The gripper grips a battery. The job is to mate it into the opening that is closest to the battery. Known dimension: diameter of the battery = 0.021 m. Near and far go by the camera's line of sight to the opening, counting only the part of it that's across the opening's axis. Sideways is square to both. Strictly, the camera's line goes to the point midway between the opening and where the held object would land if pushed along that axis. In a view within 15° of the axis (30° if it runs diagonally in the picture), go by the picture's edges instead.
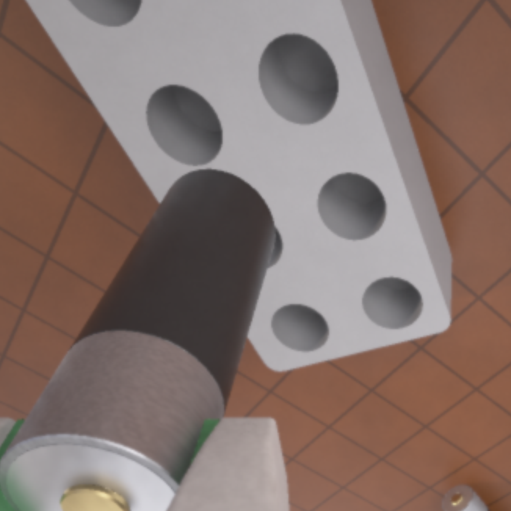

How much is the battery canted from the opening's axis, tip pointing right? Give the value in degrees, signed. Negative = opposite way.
-1

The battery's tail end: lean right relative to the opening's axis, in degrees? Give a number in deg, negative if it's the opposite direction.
+1

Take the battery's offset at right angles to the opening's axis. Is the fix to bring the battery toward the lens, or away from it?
Toward the lens, 1.0 mm.
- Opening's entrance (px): [298, 81]
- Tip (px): [220, 225]
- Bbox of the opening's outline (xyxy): [258, 33, 338, 124]
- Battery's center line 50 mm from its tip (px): [147, 391]
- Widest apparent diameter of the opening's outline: 94 px
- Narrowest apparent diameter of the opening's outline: 77 px
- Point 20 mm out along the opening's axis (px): [285, 109]
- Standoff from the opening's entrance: 77.6 mm
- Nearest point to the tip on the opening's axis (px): [229, 225]
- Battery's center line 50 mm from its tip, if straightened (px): [130, 406]
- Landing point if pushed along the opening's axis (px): [292, 81]
